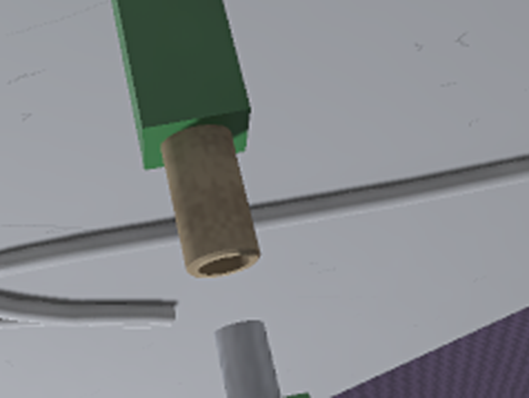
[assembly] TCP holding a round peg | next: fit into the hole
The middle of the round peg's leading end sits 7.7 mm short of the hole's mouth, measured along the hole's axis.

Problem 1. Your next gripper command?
It's lined up and straight, so guide it straight in.
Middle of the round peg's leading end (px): (238, 328)
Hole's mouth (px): (224, 265)
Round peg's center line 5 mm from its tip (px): (248, 372)
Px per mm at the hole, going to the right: 8.1
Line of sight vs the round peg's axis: 76.5°
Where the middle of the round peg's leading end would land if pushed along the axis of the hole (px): (224, 265)
